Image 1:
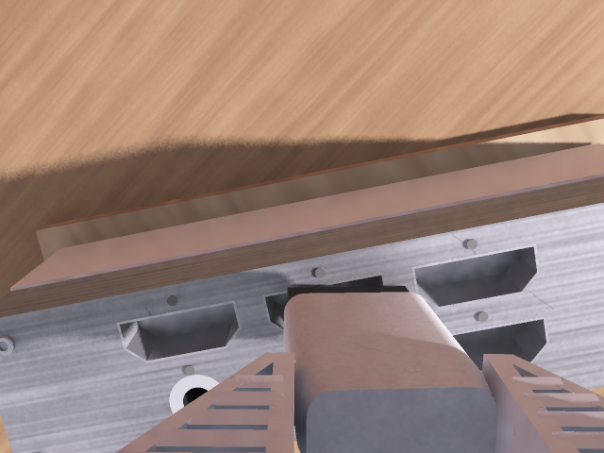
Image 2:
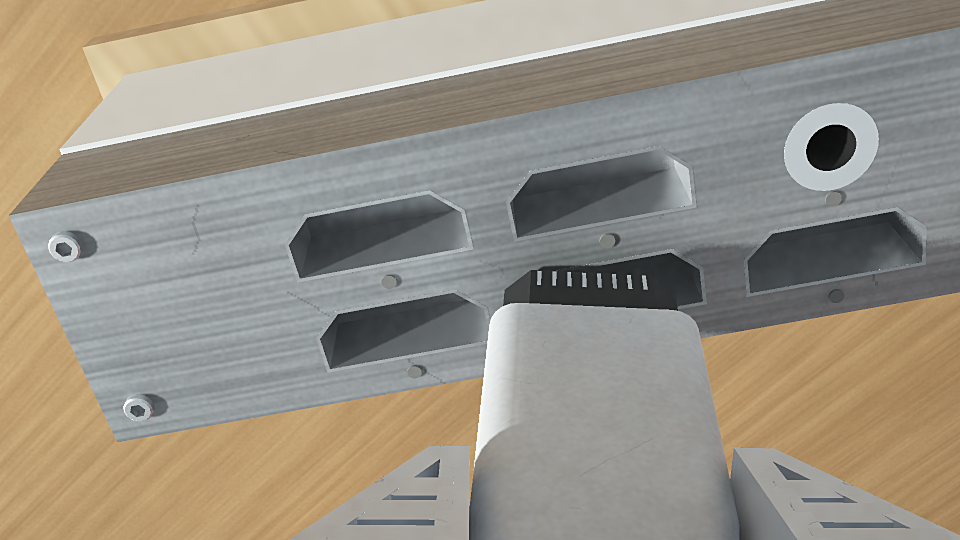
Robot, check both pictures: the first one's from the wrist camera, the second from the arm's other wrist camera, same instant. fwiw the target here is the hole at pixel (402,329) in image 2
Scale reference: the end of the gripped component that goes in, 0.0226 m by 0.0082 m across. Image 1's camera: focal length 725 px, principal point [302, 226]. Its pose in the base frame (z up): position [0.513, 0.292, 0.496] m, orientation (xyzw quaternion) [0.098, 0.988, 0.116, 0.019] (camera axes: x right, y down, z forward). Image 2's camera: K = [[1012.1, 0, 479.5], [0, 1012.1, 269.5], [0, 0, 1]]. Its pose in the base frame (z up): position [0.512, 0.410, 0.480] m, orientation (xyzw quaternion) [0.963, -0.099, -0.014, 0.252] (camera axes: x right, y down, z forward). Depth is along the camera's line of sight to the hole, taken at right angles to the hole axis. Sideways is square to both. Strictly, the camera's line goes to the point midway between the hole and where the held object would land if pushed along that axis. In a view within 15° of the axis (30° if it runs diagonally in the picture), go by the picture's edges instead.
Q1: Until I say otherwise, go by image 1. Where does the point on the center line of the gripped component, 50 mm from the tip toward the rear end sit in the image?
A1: [400, 433]

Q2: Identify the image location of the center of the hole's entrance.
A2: [476, 278]

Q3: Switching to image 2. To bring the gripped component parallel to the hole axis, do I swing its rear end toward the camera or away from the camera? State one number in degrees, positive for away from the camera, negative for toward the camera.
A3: -1.2

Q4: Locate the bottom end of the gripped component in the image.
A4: [589, 297]

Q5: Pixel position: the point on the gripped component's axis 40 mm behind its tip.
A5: [599, 513]

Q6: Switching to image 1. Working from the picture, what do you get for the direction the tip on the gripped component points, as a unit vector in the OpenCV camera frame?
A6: [-0.08, -0.21, 0.98]

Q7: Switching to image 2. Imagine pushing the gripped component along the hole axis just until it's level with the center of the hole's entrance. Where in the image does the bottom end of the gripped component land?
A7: [588, 293]

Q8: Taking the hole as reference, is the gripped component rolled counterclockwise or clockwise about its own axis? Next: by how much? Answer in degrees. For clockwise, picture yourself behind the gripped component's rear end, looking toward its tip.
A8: clockwise, 12.1°

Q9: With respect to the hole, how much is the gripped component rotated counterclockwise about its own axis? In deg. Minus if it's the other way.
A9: -12.1

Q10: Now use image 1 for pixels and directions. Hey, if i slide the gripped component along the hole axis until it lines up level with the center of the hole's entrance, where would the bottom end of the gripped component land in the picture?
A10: [345, 304]

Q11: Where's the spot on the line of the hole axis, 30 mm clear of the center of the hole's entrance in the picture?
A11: [520, 338]

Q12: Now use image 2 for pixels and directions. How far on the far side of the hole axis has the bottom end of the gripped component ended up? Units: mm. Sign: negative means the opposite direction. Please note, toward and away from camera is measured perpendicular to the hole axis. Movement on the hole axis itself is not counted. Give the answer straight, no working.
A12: -3.8

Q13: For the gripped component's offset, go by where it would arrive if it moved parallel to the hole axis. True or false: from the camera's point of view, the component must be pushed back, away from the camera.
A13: True

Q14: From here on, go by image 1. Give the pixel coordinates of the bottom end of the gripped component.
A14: [346, 306]

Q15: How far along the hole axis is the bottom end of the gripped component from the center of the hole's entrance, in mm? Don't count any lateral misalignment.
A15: 1.3 mm

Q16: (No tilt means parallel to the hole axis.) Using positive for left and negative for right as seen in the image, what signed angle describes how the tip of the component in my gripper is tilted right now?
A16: 5.4°

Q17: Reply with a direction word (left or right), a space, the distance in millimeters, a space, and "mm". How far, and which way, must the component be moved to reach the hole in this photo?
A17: right 25.1 mm

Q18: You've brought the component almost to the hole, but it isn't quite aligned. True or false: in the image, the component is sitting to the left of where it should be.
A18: True
